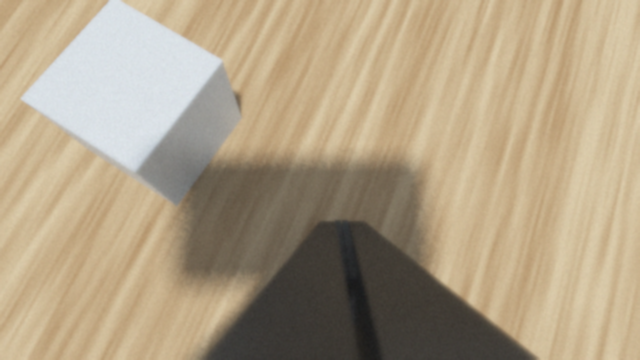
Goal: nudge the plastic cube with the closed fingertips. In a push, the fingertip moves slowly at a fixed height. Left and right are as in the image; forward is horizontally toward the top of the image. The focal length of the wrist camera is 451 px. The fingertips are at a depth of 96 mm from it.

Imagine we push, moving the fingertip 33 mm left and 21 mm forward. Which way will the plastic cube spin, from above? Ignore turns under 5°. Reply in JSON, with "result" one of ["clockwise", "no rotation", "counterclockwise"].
{"result": "no rotation"}
